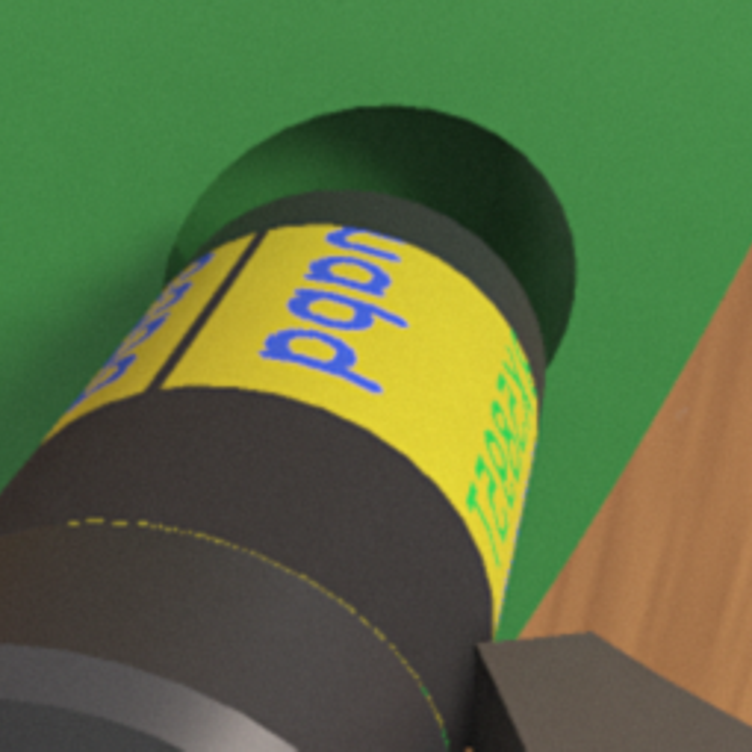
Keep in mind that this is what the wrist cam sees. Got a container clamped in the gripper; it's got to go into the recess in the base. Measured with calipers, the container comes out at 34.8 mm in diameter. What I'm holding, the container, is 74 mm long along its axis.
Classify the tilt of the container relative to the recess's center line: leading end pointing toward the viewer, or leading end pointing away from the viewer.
Away
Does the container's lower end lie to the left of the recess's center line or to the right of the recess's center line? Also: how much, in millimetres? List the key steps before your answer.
Leading end at x=352, y=360, recess at x=372, y=299
Gap along the axis ≈ 15.6 mm
Pushed straight in, it lands at x=332, y=287
Its miss has a component of 34.8 px to the left
Scale that way ≈ 10.26 px/mm
Offset = 34.8 / 10.26 = 3.4 mm
Final answer: Left, 3.4 mm
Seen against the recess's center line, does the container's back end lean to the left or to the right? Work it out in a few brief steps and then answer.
Leading end at x=352, y=360
50 mm back along its center line: x=196, y=680
If it were straight, that would be at x=446, y=714
The difference has a component of 230.6 px to the left
At about 16.13 px/mm, that's 230.6 / 16.13 = 14.3 mm
Its back end leans asin(14.3 / 50) = 17° that way, so its leading end points to the right
Final answer: Left
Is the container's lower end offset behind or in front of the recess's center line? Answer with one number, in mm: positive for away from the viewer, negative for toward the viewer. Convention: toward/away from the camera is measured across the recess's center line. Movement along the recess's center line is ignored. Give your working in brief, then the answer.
Leading end at x=352, y=360, recess at x=372, y=299
Gap along the axis ≈ 15.6 mm
Pushed straight in, it lands at x=332, y=287
Its miss has a component of 22.2 px toward the viewer
Scale that way ≈ 8.84 px/mm
Offset = 22.2 / 8.84 = 2.5 mm
Final answer: -2.5
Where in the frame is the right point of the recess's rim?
x=572, y=234
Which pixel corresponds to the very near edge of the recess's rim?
x=318, y=115
